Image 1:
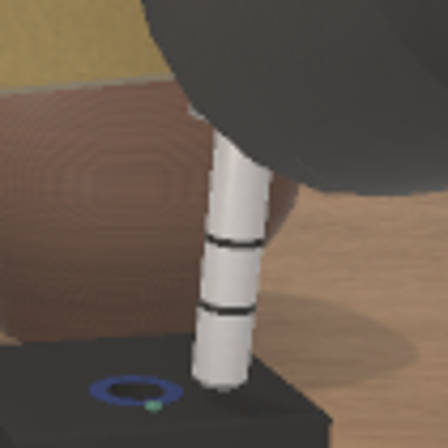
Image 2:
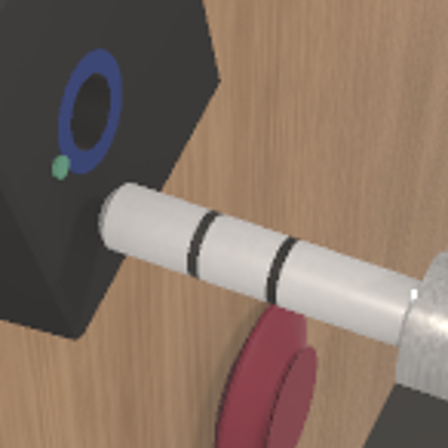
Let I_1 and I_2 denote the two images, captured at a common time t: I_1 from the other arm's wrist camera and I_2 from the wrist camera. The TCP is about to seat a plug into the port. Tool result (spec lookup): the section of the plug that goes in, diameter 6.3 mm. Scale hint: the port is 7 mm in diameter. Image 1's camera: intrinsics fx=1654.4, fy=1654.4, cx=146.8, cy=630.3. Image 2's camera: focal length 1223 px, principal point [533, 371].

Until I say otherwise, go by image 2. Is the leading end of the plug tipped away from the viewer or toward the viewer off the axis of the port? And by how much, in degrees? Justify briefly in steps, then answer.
Leading end at [111, 212]
30 mm back along its center line: [420, 317]
If it were straight, that would be at [426, 297]
The difference has a component of 0.2 px away from the viewer
At about 1.92 px/mm, that's 0.2 / 1.92 = 0.1 mm
Its tail end leans asin(0.1 / 30) = 0° that way
Answer: 0 degrees
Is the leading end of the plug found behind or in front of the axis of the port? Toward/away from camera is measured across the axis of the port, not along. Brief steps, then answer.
Image 2: leading end at [111, 212], port at [91, 112]
Image 1: leading end at [218, 382], port at [136, 391]
Let g be the gap along the axis, d the offset away from image 2's camera, and s the offset downward in image 2
s ≈ 8.2 mm
In image 2 it looks 3.5 mm out along the axis: 0.9 g + 0.43 d - 0.02 s = 3.5
In image 1 it looks 9.5 mm across the axis (right is positive): 0.62 d + 0.78 s = 9.5
Solving: g = 1.7 mm, d = 5.0 mm
Answer: behind
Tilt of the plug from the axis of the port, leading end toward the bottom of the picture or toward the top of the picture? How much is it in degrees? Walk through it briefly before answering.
Leading end at [111, 212]
30 mm back along its center line: [420, 317]
If it were straight, that would be at [426, 297]
The difference has a component of 21.1 px toward the bottom of the picture
At about 11.08 px/mm, that's 21.1 / 11.08 = 1.9 mm
Its tail end leans asin(1.9 / 30) = 4° that way, so its leading end points toward the top of the picture
Answer: up, 4 degrees
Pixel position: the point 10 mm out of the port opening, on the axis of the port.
[200, 141]
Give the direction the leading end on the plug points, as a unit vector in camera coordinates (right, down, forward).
[-0.94, -0.32, 0.06]
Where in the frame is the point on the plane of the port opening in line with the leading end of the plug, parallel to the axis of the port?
[94, 208]
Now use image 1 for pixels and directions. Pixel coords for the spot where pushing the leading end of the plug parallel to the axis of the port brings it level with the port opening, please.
[218, 396]
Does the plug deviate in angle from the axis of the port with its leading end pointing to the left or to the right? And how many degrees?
left, 3 degrees
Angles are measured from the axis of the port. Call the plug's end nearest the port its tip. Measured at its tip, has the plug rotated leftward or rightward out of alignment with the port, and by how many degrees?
Leftward, 3°
